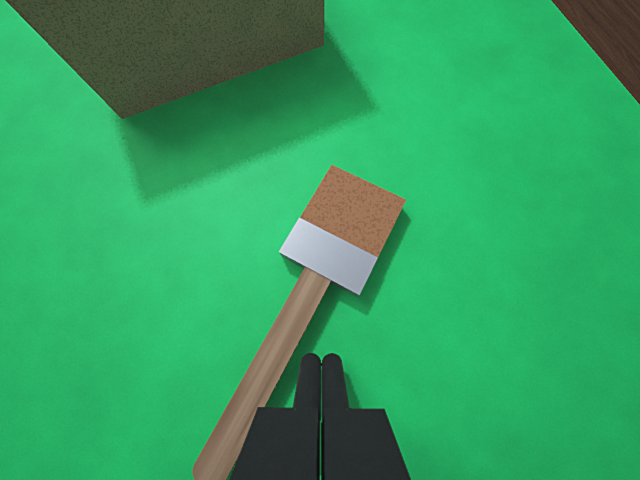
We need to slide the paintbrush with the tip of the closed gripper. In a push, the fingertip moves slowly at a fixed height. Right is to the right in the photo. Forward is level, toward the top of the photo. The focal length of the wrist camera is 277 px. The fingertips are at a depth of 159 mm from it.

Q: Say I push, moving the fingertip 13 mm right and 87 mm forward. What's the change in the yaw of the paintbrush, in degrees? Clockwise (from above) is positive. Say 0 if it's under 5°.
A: -13

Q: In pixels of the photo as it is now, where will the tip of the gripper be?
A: [340, 220]

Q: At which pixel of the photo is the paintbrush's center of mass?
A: [317, 276]

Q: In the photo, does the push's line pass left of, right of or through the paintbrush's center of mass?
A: Right of it

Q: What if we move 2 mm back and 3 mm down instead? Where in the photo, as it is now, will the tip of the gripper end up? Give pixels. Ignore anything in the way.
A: [321, 365]
